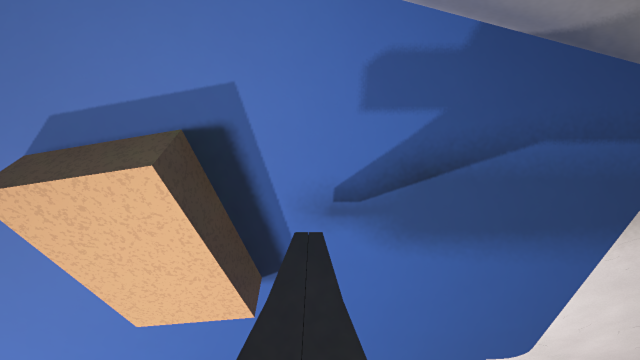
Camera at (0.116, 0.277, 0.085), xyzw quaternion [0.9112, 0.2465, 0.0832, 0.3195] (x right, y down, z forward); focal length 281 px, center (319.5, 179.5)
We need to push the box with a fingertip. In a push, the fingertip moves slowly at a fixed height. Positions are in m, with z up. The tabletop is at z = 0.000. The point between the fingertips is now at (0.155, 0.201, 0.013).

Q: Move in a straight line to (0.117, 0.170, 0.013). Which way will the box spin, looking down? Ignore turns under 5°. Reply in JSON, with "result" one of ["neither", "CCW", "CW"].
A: {"result": "neither"}

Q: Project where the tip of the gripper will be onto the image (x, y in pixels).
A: (190, 249)

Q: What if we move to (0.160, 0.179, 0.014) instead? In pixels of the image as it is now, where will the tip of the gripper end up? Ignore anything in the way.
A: (295, 271)

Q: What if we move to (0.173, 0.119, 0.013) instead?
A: (267, 329)

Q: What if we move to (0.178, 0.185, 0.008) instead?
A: (337, 265)

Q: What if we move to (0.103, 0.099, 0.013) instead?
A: (129, 313)

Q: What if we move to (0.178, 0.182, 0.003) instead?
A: (332, 258)
